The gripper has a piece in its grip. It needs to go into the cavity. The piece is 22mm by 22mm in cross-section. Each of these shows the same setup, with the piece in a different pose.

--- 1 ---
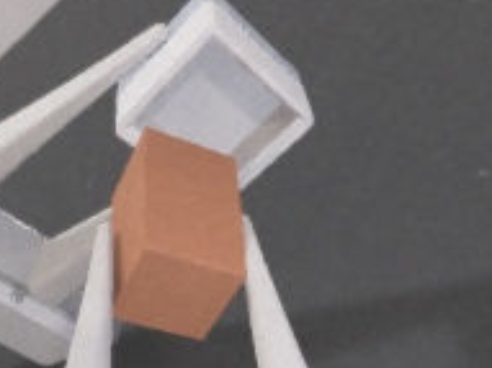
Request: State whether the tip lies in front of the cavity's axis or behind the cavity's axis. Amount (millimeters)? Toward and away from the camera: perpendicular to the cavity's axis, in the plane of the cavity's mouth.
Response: 10.7 mm behind
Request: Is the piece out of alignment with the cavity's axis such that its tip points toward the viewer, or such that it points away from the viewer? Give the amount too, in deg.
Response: 6.4° toward
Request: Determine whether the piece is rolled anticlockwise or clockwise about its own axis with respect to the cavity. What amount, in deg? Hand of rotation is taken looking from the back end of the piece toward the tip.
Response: 19.3° anticlockwise

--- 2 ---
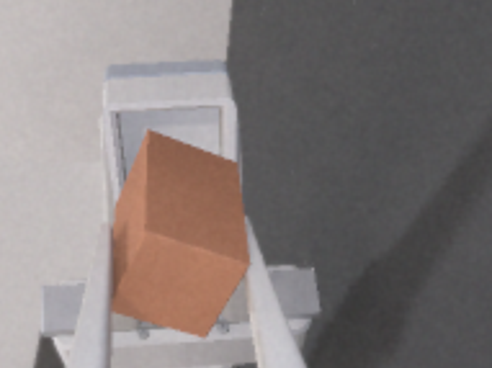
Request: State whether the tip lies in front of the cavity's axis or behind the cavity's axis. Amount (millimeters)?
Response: 7.0 mm in front
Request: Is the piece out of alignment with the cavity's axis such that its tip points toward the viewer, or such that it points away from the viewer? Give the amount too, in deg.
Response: 0.5° toward
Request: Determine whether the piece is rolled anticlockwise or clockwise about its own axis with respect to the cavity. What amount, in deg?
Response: 25.3° clockwise

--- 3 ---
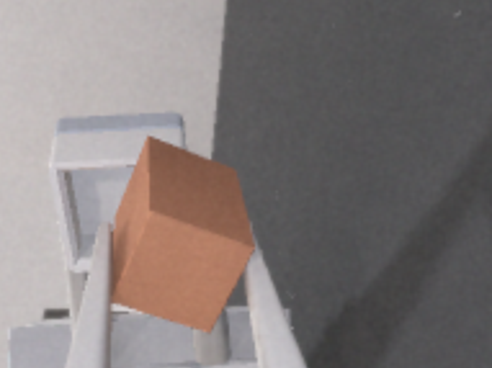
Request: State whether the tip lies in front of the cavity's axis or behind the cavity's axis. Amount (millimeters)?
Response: 11.6 mm in front
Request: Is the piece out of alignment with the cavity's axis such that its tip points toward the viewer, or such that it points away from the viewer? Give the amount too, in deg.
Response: 7.1° away
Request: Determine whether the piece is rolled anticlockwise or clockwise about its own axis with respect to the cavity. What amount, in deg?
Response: 25.9° clockwise

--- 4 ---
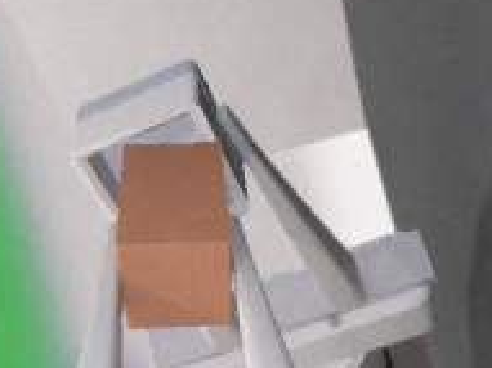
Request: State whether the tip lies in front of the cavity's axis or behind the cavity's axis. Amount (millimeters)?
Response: 2.2 mm in front
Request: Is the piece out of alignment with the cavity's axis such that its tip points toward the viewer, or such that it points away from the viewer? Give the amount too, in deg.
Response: 0.0°
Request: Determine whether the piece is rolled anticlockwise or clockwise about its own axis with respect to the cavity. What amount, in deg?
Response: 22.4° clockwise

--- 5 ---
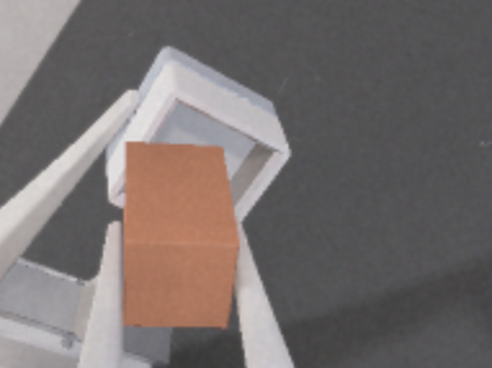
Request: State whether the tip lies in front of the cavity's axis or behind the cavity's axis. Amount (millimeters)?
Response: 0.8 mm in front
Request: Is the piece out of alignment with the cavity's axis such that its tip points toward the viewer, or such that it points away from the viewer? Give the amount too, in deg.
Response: 1.9° away
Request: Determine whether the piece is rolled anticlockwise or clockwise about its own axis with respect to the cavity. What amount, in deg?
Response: 26.2° anticlockwise

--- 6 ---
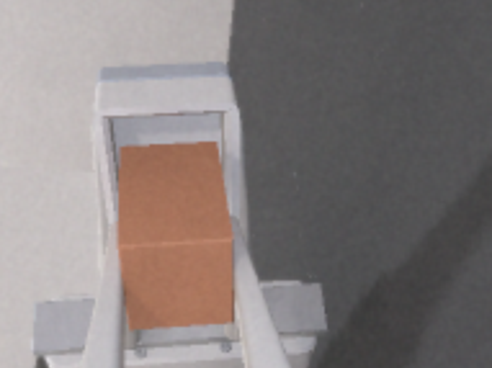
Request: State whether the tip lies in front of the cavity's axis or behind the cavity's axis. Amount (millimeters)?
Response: 0.0 mm
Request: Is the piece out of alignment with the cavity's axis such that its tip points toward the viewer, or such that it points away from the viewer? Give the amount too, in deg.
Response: 0.0°
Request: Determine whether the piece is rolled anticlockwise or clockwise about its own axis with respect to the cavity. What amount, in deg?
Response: 0.0°

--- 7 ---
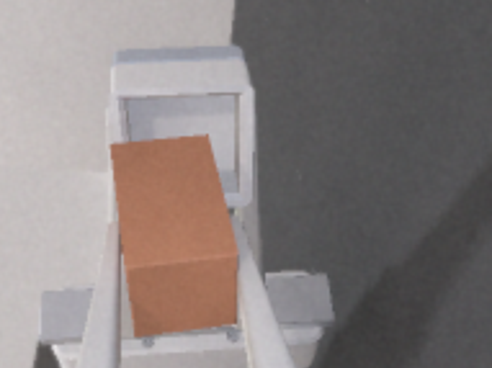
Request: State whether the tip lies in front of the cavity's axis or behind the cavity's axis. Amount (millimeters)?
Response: 0.2 mm behind
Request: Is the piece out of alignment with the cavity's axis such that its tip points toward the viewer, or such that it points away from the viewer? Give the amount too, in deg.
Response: 8.8° toward
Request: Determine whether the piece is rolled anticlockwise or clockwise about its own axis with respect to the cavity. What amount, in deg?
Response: 0.4° anticlockwise

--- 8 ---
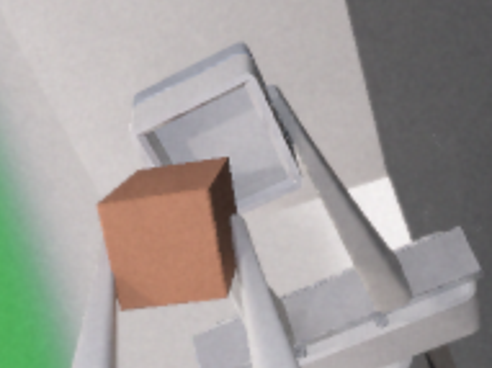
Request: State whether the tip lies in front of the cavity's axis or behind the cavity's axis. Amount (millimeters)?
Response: 6.7 mm behind
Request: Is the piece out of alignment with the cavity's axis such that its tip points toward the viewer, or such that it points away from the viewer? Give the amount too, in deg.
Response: 17.1° away
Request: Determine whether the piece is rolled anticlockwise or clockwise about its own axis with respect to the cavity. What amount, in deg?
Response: 16.0° clockwise
